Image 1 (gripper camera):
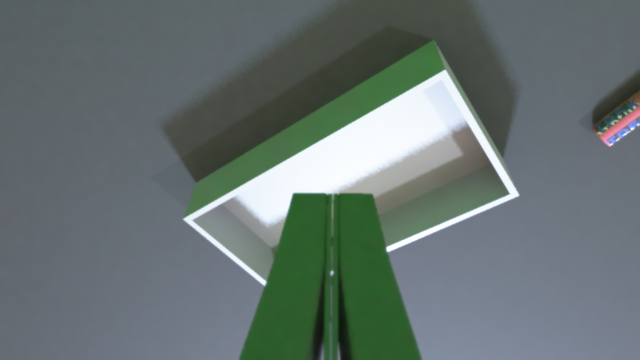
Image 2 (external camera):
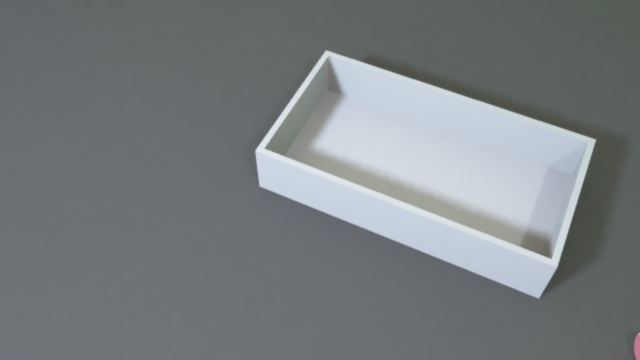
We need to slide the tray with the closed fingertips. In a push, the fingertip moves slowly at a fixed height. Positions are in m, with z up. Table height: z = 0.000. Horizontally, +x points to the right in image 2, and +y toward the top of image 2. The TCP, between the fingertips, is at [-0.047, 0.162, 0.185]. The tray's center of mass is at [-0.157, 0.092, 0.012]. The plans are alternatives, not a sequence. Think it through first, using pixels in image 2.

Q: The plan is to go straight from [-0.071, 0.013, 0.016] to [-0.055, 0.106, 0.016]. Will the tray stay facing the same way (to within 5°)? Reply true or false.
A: Center of mass: [421, 169]
Path: [581, 272] to [571, 149]
Looking along the push, its line passes 0.098 m right of the center of mass.
Pushing on the right turns it counterclockwise.
Answer: false

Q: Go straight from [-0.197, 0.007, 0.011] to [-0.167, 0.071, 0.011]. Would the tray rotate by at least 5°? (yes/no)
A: Center of mass: [421, 169]
Path: [366, 284] to [410, 196]
Looking along the push, its line passes 0.001 m right of the center of mass.
That leaves almost no lever to turn it.
Answer: no

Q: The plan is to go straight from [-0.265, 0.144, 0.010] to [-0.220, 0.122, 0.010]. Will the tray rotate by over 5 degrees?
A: Center of mass: [421, 169]
Path: [263, 114] to [327, 137]
Looking along the push, its line passes 0.001 m right of the center of mass.
That leaves almost no lever to turn it.
Answer: No.

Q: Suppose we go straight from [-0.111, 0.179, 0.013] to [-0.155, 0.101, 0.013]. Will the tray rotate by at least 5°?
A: Center of mass: [421, 169]
Path: [473, 76] to [423, 158]
Looking along the push, its line passes 0.003 m right of the center of mass.
That leaves almost no lever to turn it.
Answer: No.

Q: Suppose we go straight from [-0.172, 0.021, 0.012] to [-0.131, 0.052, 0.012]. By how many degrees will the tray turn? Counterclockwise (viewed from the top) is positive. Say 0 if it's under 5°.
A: Center of mass: [421, 169]
Path: [408, 262] to [468, 219]
Looking along the push, its line passes 0.047 m right of the center of mass.
Pushing on the right turns it counterclockwise.
Answer: 22
